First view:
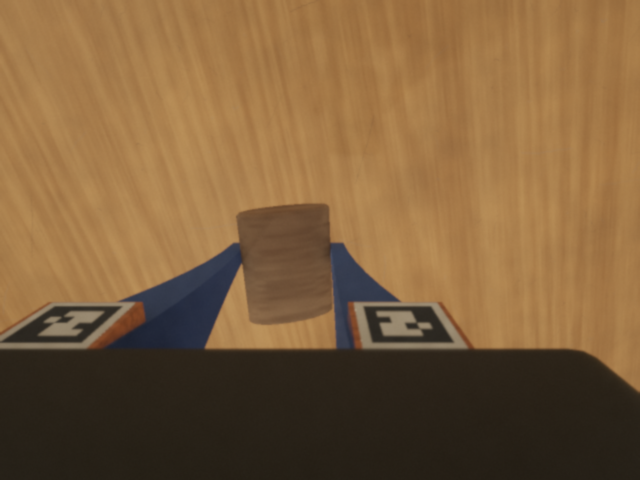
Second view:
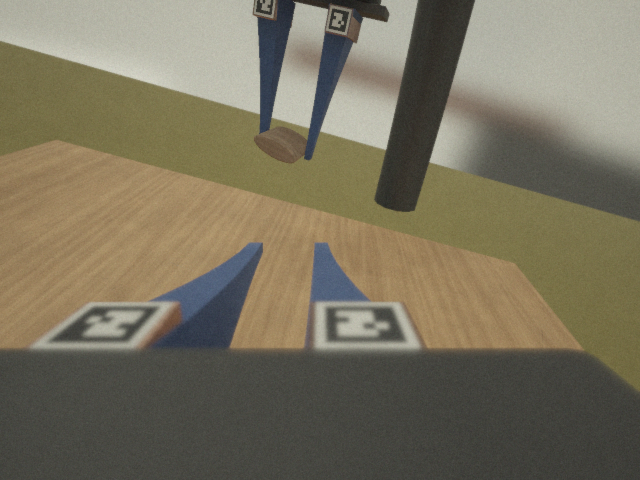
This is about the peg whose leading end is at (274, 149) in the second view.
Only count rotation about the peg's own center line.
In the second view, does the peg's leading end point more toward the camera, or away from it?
Toward
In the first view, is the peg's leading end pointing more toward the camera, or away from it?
Away
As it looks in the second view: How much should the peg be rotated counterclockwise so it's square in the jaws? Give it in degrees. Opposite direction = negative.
14
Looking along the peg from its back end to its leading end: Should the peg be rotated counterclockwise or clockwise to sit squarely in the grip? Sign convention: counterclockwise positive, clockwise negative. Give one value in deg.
-14
